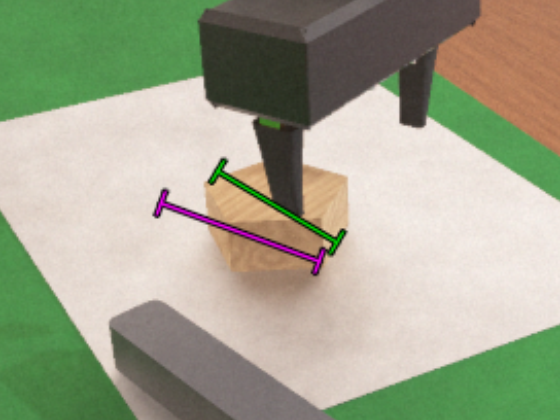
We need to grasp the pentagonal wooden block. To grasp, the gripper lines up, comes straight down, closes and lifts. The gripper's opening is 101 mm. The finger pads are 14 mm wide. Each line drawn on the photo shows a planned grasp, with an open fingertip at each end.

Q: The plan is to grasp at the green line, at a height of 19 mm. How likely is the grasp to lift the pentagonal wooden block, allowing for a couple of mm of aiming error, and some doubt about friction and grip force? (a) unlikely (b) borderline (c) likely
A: c
